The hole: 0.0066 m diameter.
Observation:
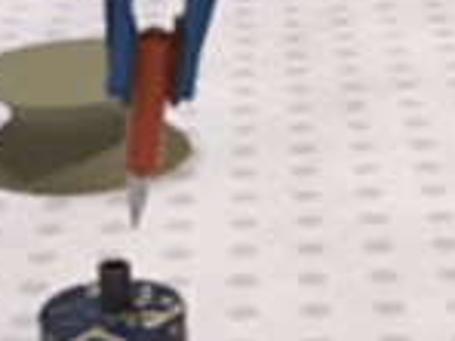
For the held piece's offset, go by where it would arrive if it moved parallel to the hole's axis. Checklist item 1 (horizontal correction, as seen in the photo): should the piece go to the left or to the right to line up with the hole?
Left

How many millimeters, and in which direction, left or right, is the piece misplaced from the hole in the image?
6.2 mm, right

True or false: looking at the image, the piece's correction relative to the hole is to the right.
False

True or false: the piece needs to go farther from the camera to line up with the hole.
False

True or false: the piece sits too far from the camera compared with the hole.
True

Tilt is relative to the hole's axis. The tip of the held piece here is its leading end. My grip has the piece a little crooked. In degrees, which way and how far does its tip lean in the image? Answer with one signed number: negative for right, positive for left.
9°
